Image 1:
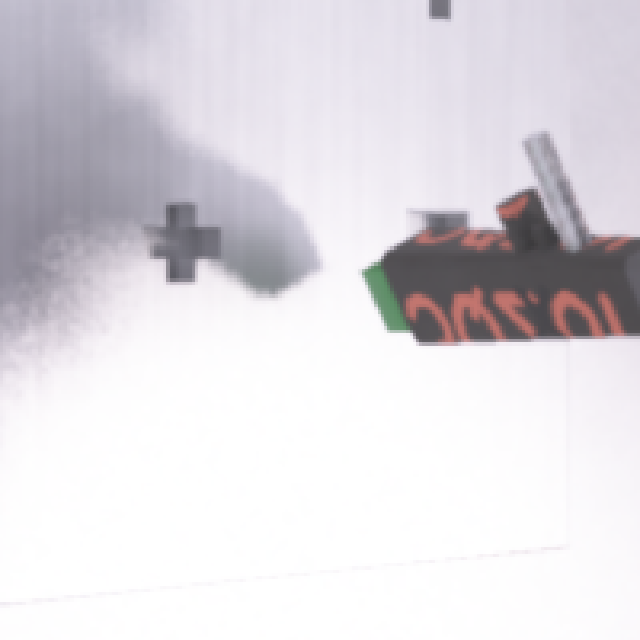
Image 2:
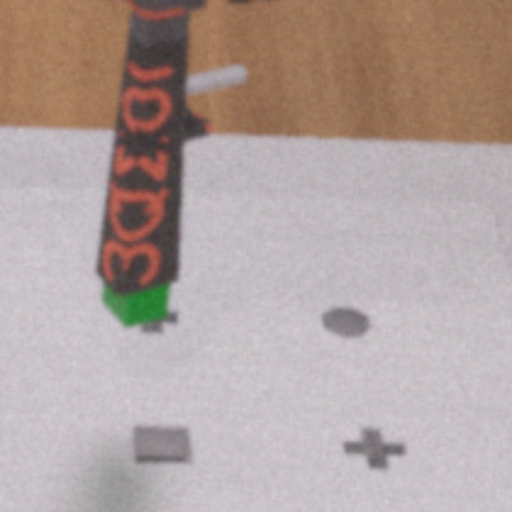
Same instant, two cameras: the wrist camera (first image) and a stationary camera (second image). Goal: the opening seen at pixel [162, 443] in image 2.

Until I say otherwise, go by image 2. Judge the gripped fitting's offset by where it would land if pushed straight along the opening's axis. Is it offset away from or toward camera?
Away
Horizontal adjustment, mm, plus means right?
4.4 mm
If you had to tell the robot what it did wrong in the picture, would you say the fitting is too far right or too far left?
I'd say it's too far left.
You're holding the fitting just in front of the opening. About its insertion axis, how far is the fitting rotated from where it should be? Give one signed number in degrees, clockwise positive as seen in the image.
-27°
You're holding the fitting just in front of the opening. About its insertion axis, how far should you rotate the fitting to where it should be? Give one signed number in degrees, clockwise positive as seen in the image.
+27°
